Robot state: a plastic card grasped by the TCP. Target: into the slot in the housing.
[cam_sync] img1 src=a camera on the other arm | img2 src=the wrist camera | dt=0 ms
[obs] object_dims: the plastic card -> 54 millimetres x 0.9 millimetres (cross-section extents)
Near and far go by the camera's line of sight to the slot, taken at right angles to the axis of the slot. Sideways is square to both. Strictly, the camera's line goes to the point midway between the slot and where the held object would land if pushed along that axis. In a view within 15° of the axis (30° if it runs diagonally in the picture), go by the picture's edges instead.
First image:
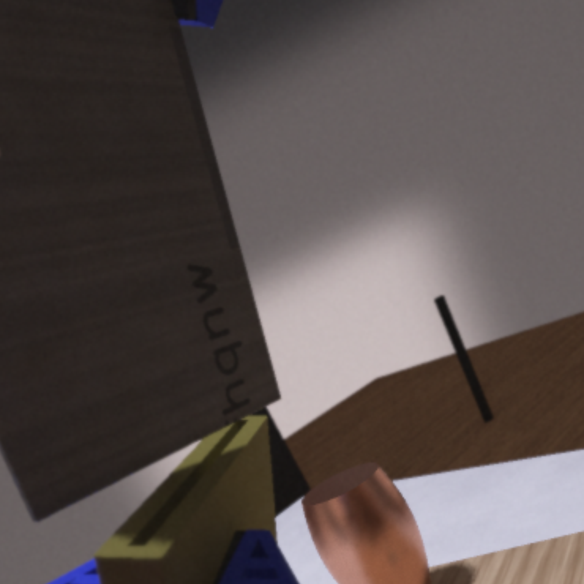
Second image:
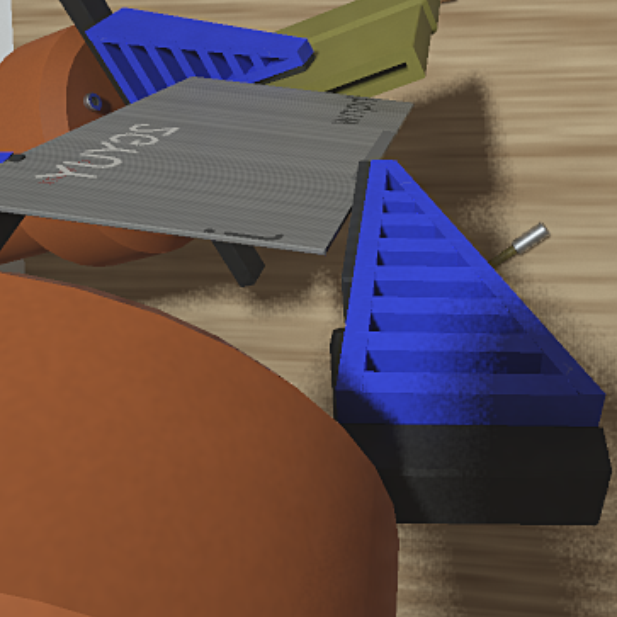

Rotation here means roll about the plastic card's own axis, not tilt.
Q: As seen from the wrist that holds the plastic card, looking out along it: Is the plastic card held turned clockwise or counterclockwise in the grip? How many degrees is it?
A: clockwise, 4 degrees
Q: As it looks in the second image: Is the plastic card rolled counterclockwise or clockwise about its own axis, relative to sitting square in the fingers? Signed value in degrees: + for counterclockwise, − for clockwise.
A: -4
